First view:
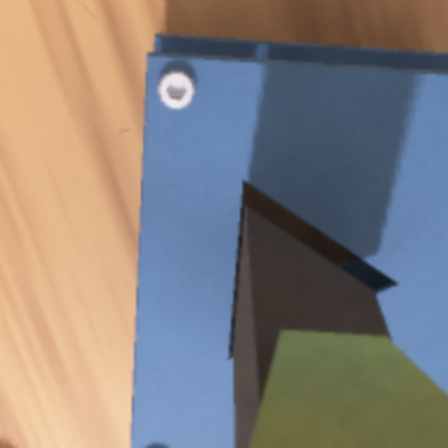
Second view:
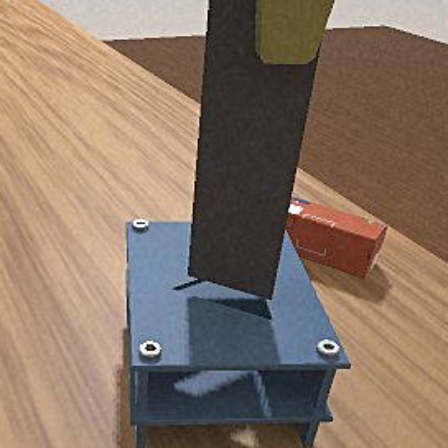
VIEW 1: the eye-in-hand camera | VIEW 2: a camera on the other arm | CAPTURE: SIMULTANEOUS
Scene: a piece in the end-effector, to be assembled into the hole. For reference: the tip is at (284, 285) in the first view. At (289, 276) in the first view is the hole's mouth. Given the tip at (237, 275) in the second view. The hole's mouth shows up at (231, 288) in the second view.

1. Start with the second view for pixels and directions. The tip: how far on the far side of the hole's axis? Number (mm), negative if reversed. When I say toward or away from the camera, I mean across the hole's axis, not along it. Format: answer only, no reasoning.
0.3
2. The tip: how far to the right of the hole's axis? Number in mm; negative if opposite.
1.3
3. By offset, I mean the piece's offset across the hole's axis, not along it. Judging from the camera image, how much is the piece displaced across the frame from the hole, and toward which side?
1.3 mm toward the right
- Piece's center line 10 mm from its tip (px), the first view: (286, 304)
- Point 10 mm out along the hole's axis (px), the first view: (292, 295)
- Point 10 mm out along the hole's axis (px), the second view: (235, 262)
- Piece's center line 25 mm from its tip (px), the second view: (247, 204)
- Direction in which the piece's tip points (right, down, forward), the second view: [-0.04, 0.78, 0.62]
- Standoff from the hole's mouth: 5.2 mm
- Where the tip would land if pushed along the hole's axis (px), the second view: (235, 288)
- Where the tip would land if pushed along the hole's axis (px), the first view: (282, 275)
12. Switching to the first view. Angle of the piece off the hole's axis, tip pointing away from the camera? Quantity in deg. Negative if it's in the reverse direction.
0
